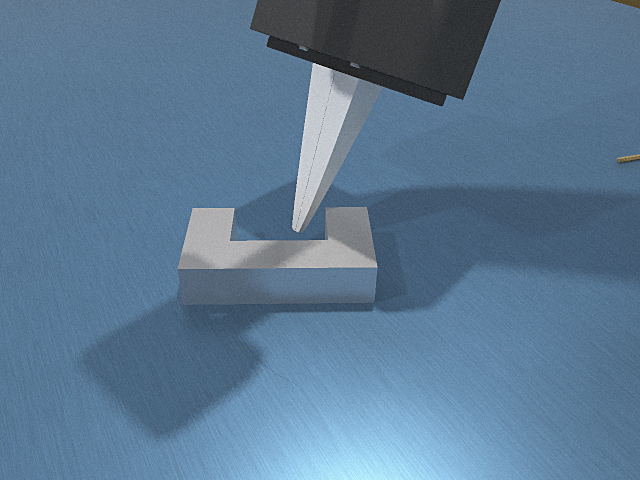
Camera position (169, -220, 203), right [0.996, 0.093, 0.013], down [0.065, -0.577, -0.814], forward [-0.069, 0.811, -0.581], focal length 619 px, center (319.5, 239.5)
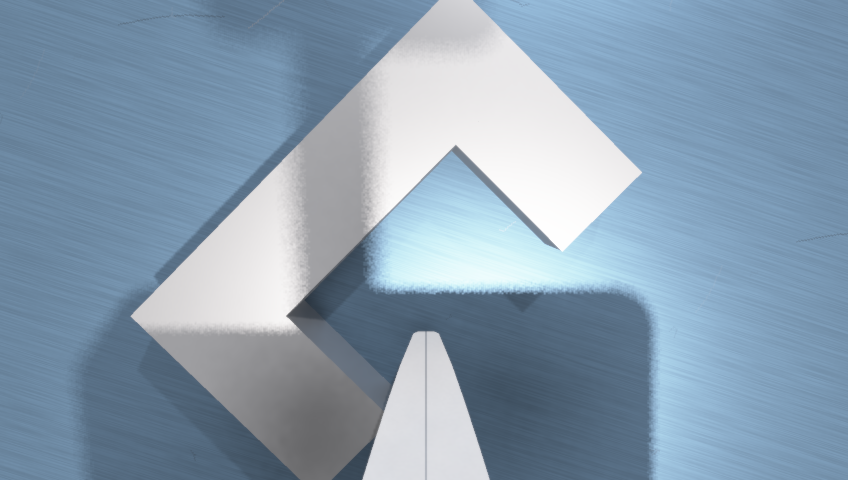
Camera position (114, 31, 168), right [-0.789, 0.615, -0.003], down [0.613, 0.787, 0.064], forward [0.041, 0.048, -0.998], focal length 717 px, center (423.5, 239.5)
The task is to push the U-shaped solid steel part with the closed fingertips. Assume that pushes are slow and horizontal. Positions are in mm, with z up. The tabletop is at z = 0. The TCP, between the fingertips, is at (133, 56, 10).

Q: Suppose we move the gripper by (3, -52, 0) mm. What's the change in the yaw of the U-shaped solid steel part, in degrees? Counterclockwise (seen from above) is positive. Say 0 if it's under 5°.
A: -27

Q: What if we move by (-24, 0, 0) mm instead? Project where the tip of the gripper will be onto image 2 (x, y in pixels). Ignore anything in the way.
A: (512, 271)

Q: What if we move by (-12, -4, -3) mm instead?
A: (458, 289)

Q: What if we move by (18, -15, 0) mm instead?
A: (322, 333)
